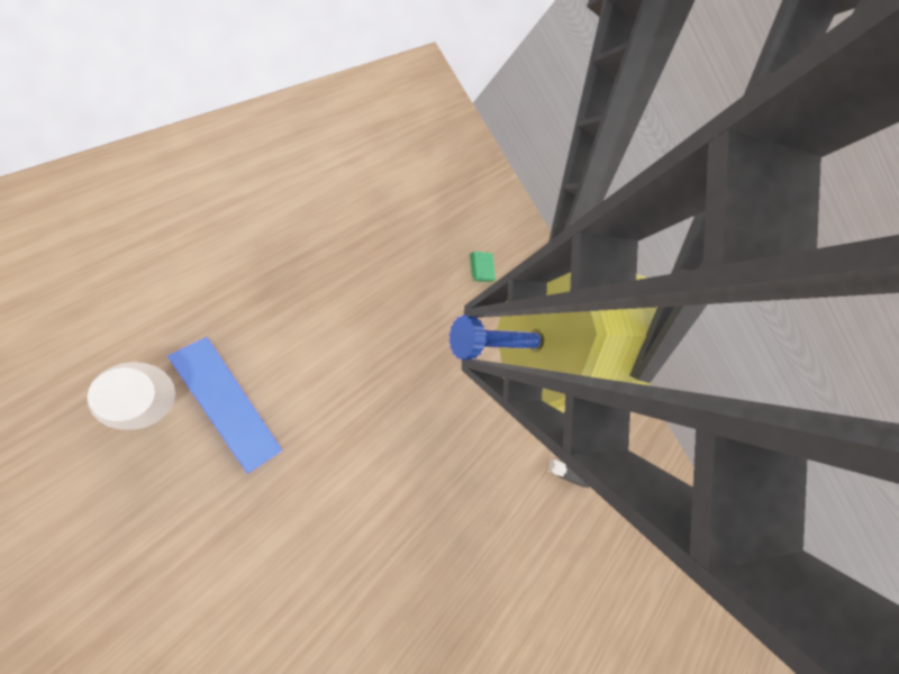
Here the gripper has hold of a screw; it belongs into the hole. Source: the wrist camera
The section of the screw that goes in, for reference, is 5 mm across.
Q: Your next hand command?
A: Swing the screw's tail end 7.7° away from the camera, pivoting on its tip. Then push it straight in.
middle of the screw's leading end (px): (535, 340)
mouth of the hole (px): (536, 340)
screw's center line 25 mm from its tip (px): (470, 337)
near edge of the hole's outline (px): (542, 341)
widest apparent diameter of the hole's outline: 18 px
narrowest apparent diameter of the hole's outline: 12 px
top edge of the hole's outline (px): (536, 331)
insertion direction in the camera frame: [0.89, 0.04, 0.45]
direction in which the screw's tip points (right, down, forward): [0.82, 0.04, 0.57]
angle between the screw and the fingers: 74.8°
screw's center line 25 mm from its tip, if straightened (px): (464, 337)
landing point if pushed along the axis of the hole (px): (536, 340)
